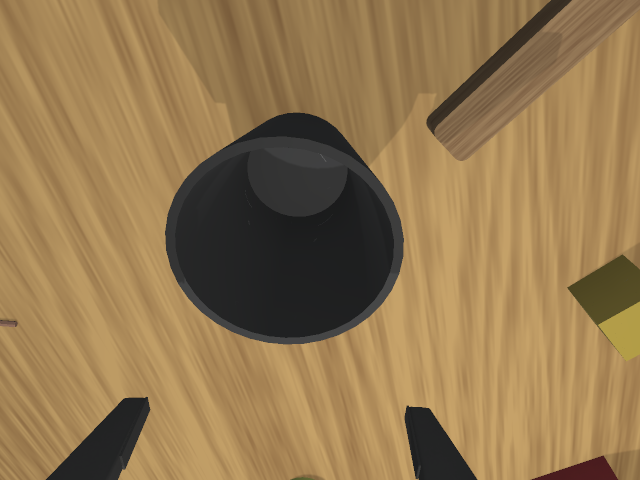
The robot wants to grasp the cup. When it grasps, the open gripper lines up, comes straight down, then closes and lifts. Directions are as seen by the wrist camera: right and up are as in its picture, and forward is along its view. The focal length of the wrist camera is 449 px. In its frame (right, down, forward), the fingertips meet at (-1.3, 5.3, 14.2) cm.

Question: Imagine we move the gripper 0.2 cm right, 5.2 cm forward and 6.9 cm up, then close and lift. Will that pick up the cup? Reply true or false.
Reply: false
